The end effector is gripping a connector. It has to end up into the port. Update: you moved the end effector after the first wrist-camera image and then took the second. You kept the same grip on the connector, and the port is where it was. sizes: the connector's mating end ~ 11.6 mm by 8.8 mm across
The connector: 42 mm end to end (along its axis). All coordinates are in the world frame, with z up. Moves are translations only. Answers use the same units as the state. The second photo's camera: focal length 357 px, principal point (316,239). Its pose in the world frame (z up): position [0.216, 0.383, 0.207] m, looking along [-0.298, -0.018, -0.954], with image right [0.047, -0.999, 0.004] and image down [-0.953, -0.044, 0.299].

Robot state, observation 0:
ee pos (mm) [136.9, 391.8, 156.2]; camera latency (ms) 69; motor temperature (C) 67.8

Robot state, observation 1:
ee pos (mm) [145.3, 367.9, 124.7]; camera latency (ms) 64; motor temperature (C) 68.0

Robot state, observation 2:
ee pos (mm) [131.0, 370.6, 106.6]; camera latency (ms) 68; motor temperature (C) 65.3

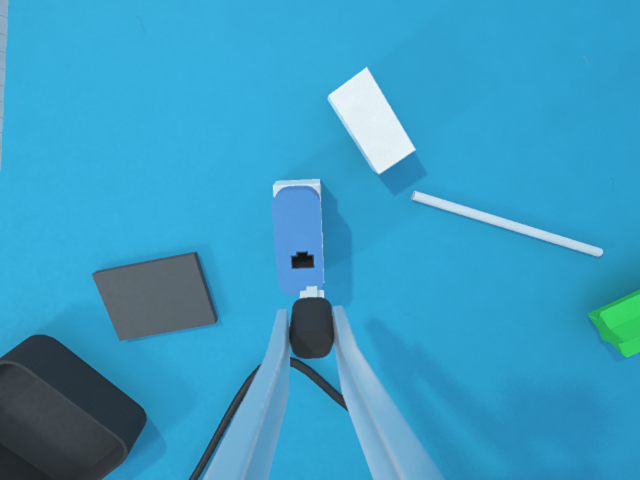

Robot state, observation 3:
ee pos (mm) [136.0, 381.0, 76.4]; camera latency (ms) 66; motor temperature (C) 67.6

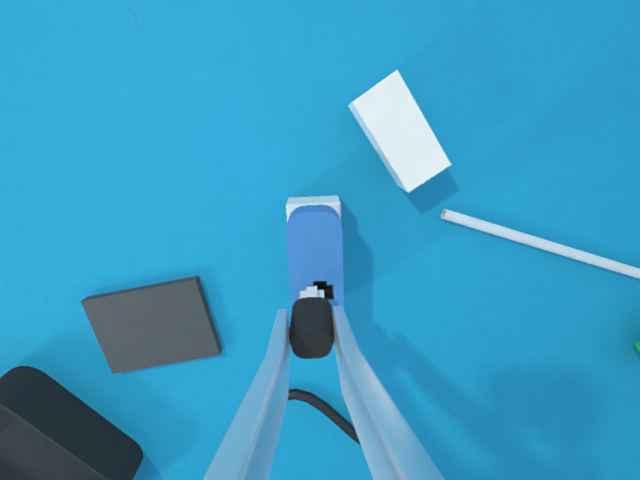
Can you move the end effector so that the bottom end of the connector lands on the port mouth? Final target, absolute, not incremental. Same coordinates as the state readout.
[135.2, 376.8, 70.3]
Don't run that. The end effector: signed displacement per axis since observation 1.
[-9.3, 13.1, -48.3]
